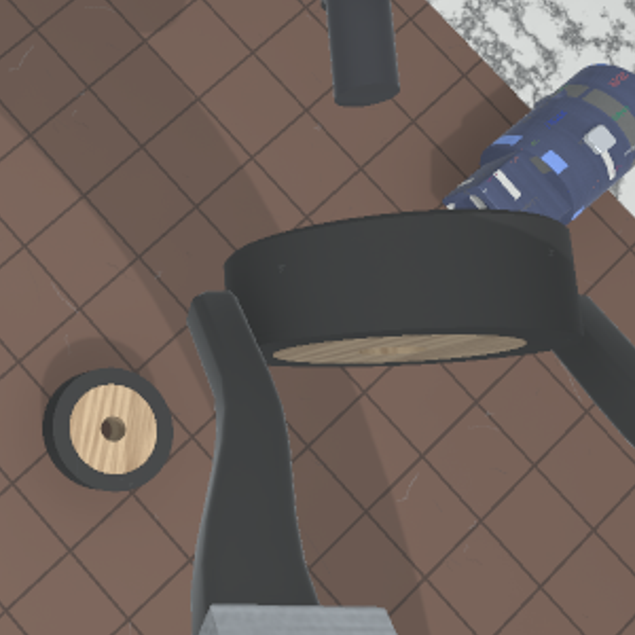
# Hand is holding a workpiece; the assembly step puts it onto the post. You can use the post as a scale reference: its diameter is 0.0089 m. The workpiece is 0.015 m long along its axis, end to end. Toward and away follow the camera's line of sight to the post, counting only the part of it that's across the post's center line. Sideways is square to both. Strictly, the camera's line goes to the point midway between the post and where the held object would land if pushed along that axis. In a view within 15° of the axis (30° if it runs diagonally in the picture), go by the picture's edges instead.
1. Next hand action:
It's lined up and straight, so guide it straight on.
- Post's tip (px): (366, 95)
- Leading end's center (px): (381, 249)
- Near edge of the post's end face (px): (365, 85)
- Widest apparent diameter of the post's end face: 66 px
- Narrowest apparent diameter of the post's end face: 21 px
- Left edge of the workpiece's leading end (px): (225, 265)
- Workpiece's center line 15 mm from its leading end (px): (391, 349)
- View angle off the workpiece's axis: 78°
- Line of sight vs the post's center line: 69°
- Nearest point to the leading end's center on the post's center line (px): (381, 249)
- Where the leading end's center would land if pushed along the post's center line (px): (366, 95)
